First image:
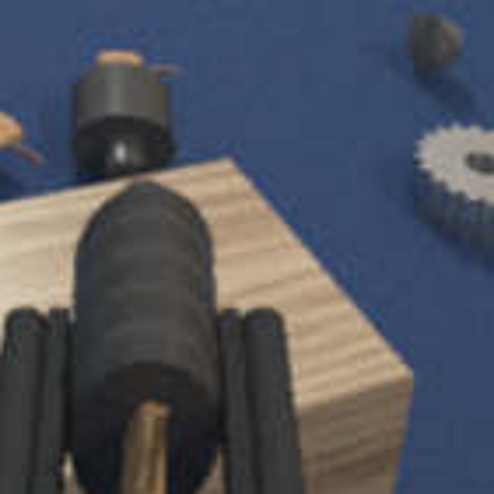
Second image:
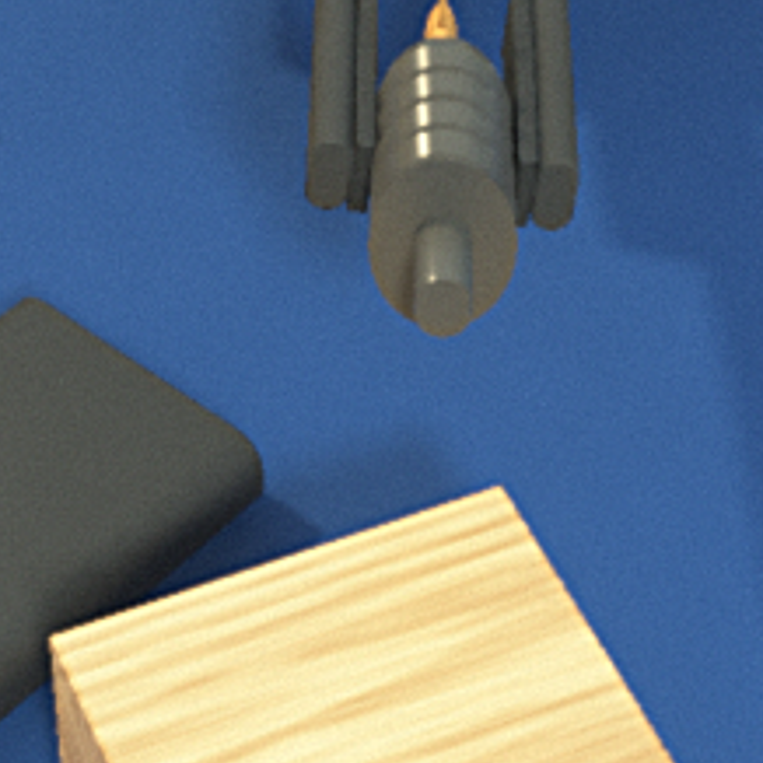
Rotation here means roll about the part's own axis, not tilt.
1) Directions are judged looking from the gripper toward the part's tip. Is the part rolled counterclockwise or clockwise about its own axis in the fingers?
Clockwise
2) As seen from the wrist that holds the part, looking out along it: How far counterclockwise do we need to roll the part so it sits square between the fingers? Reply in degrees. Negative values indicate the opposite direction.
+6
